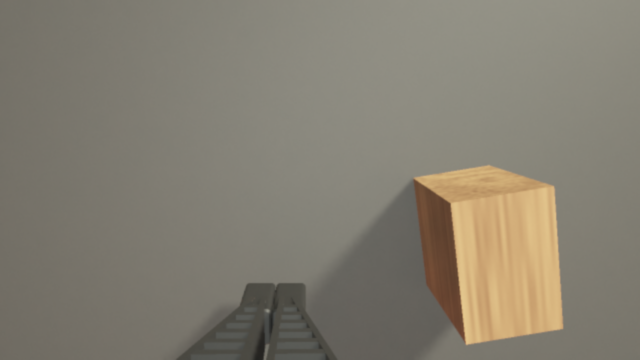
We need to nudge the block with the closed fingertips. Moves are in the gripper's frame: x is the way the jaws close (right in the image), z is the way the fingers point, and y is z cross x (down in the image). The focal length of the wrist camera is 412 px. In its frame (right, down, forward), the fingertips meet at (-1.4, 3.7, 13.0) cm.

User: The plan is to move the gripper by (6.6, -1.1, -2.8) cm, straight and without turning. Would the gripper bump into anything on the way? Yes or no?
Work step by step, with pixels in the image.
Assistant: Path of the gripper's tip: (276, 298) to (533, 309)
Height above the table: 0.9 cm to 3.7 cm
After 4.4 cm, a finger hits the block at (452, 290).
Answer: Yes
